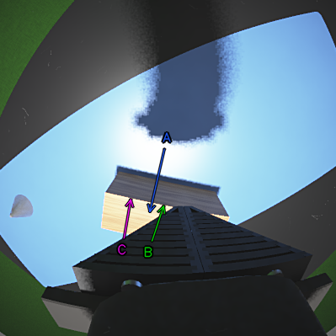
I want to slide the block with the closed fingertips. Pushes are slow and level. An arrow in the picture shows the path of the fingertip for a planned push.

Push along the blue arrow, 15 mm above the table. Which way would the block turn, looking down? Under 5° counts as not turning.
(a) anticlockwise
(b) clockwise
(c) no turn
a
